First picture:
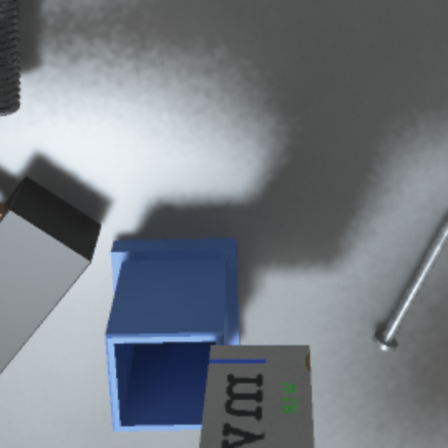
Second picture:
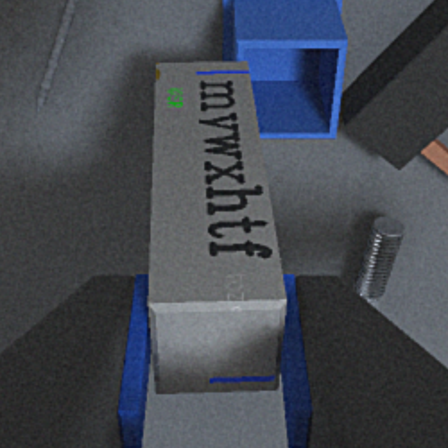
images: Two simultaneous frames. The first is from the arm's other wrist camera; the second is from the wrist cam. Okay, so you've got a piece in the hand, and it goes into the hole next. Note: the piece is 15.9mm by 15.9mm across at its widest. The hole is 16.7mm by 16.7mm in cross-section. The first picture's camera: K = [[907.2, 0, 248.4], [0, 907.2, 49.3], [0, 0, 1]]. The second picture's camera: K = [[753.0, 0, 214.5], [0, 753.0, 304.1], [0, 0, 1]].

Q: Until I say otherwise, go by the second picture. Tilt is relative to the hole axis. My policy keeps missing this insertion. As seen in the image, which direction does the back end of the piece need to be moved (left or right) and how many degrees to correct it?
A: Left, 2 degrees
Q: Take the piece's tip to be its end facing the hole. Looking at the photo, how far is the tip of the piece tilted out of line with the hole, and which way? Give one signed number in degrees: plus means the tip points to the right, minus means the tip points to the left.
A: -2°
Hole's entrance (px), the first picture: [167, 384]
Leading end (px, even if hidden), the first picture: [261, 383]
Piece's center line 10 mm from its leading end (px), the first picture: [259, 426]
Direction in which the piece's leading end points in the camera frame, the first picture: [0.03, -0.32, 0.95]
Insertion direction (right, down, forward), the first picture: [-0.01, -0.32, 0.95]
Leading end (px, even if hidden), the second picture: [202, 101]
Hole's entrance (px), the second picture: [288, 92]
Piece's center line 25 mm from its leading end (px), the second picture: [207, 179]
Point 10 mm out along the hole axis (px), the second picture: [292, 120]
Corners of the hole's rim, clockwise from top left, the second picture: [243, 48], [339, 48], [329, 133], [241, 133]
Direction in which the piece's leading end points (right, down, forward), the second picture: [-0.04, -0.68, 0.73]
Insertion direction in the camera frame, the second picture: [0.00, -0.68, 0.73]
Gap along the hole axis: 1.4 mm
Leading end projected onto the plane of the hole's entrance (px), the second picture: [202, 98]
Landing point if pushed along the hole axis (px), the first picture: [260, 377]
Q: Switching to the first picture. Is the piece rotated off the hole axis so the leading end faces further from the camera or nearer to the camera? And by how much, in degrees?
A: 0 degrees
